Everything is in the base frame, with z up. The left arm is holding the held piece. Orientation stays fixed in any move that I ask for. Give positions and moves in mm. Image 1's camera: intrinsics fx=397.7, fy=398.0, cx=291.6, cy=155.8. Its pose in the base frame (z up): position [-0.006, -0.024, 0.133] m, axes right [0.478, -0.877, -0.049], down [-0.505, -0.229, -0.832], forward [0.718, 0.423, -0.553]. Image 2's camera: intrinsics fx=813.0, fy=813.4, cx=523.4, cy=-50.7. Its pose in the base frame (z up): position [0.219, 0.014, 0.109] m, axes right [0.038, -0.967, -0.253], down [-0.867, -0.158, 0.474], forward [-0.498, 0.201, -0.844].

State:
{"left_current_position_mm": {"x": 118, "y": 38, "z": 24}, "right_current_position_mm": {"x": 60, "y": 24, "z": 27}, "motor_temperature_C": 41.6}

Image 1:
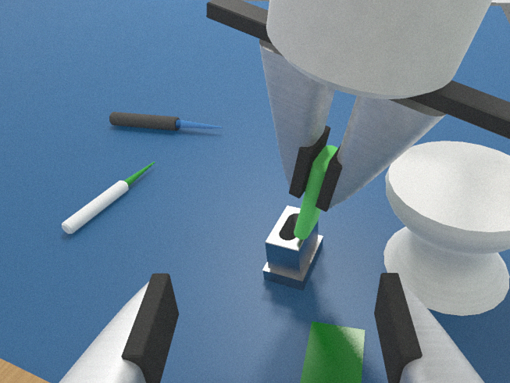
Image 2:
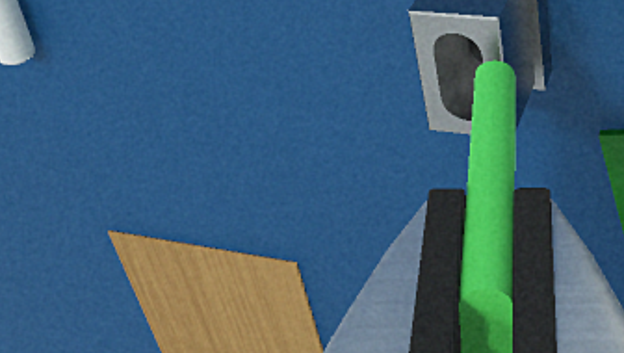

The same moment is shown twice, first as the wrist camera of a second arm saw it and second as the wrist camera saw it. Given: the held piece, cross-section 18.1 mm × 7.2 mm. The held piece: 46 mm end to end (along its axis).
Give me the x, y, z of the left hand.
{"x": 118, "y": 38, "z": 24}

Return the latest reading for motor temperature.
41.6 C
